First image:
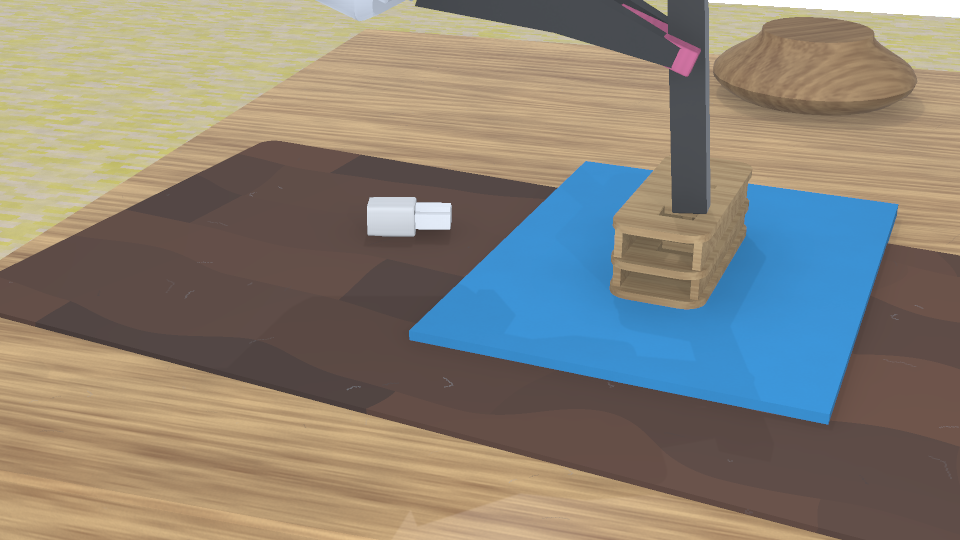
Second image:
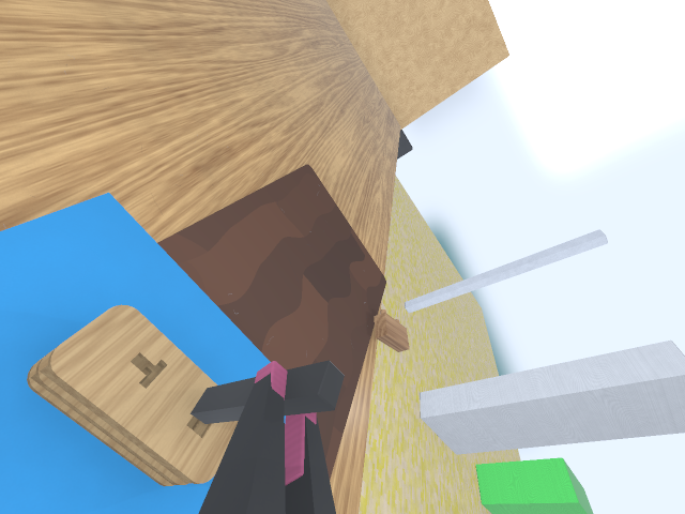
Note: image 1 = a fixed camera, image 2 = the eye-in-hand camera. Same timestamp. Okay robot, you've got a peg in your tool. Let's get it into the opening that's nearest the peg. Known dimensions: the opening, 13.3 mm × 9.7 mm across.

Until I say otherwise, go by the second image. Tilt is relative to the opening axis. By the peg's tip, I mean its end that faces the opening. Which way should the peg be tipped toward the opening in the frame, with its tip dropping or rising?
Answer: dropping

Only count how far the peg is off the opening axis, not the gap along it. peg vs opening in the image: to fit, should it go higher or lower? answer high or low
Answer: low

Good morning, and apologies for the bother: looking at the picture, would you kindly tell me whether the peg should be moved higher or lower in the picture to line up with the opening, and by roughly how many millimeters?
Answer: Lower, by 5.0 mm

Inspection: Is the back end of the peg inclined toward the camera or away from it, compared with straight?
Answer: The back end is inclined 3.5° toward the camera.

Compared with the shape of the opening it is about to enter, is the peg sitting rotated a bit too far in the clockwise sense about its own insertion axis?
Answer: No

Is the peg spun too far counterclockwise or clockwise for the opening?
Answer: Counterclockwise
